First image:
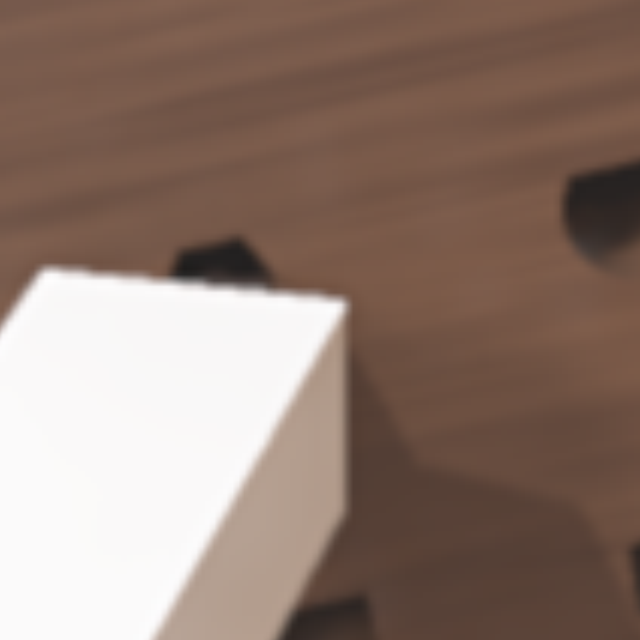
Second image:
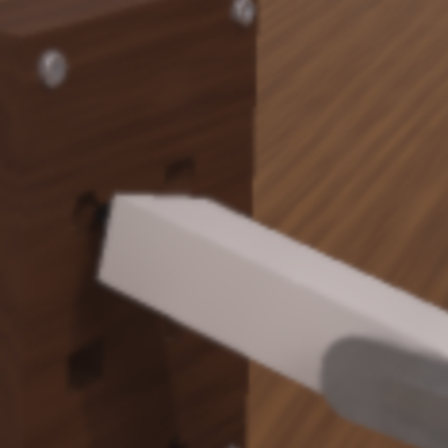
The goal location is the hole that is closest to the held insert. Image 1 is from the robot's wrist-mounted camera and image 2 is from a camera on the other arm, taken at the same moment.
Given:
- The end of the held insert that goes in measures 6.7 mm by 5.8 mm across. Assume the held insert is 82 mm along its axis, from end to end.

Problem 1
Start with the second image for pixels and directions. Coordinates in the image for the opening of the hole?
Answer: (86, 214)
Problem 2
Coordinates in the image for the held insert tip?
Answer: (100, 213)
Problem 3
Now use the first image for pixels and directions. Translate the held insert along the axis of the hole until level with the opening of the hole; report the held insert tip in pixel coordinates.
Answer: (254, 290)
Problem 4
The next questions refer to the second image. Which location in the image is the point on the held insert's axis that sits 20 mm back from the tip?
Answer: (189, 256)
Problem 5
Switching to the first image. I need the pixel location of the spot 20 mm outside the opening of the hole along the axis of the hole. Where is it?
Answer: (233, 438)
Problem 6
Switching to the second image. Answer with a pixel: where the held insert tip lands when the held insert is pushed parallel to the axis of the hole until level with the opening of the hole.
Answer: (93, 211)
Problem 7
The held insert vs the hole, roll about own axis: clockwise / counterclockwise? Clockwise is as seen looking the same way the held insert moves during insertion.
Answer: clockwise
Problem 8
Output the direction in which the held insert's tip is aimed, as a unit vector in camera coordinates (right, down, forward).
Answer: [-0.50, -0.16, 0.85]
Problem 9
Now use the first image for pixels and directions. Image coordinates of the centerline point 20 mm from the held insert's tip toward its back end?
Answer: (153, 462)
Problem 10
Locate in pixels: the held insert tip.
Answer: (255, 298)
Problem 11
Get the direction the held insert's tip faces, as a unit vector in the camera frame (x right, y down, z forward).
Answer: [0.25, -0.61, 0.75]
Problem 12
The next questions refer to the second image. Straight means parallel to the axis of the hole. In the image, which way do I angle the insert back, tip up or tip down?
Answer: Tip down
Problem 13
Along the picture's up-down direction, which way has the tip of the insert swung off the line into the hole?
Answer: Upward
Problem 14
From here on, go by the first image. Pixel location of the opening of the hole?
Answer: (222, 297)
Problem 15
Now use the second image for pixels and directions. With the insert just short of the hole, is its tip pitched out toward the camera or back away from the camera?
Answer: Back away from the camera
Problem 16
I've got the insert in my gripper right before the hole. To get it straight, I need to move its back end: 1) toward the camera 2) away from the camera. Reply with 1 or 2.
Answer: 2
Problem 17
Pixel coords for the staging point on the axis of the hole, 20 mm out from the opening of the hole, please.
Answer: (204, 246)
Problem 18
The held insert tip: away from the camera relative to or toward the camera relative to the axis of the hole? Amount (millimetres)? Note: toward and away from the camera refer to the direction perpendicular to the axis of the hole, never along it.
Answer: 2 mm away
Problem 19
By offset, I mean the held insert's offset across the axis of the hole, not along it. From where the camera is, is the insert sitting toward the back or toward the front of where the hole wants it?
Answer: back
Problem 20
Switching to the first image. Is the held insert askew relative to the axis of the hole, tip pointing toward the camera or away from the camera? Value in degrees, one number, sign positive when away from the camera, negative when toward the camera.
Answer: -3
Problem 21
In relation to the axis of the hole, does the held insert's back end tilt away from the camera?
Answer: yes
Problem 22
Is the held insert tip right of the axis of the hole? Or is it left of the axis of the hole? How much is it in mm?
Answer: 2 mm right
